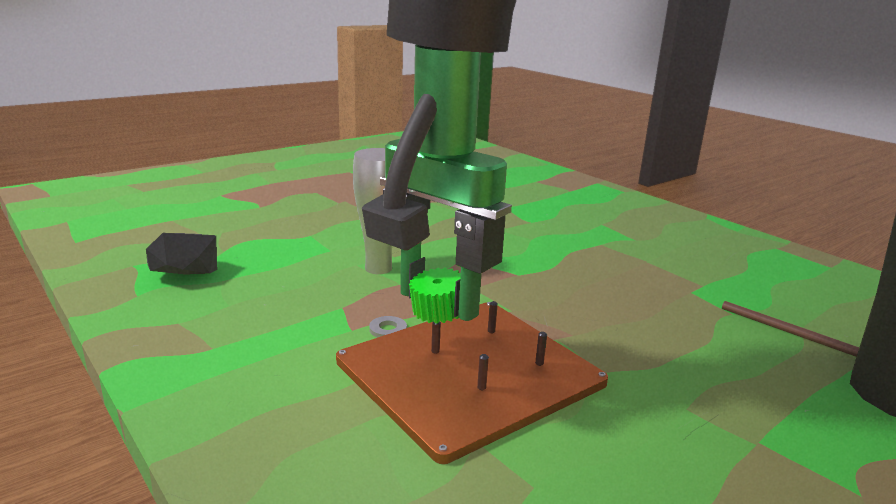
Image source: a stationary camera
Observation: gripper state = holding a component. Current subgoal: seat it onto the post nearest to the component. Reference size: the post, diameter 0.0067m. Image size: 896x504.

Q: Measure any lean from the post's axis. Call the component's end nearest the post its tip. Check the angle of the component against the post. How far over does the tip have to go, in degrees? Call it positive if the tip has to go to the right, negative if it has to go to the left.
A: -8°
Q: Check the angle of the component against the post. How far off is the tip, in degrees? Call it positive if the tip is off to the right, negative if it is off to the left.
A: +8°
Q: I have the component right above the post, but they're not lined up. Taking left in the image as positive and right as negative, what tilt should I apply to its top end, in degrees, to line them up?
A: -8°
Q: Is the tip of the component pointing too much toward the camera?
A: No
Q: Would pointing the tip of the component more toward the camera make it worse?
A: No
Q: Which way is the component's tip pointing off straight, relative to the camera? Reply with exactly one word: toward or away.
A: away
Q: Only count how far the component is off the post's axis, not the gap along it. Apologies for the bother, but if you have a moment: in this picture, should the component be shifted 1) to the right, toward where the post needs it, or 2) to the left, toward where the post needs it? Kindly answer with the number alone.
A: 2
